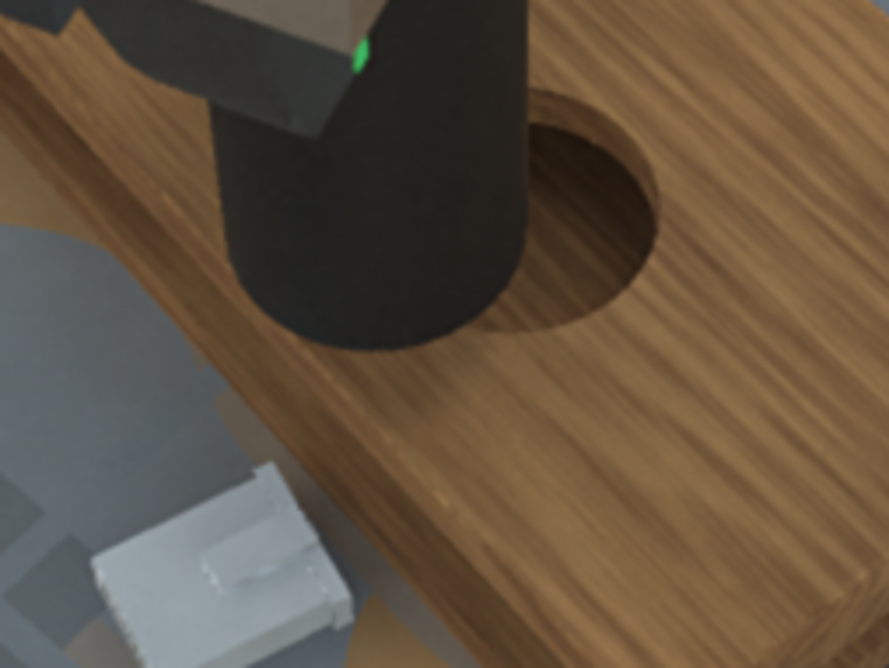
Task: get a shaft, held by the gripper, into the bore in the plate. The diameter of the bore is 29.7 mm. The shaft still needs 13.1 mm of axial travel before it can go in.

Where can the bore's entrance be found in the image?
(511,205)
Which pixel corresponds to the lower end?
(376,222)
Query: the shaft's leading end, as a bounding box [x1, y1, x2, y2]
[224, 100, 527, 352]
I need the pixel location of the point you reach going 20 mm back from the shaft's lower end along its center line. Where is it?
(368,94)
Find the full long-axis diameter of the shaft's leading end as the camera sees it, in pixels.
303 px
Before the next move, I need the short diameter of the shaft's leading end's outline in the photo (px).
250 px
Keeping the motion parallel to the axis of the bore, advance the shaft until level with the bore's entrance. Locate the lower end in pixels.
(380,298)
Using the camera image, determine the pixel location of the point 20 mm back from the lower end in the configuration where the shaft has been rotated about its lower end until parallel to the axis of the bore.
(368,94)
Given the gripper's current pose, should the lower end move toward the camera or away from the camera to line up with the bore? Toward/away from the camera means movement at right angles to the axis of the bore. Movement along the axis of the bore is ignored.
away
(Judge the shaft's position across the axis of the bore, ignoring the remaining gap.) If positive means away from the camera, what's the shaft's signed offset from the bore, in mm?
-10 mm
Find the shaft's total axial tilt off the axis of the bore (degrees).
0°
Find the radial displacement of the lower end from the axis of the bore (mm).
17 mm
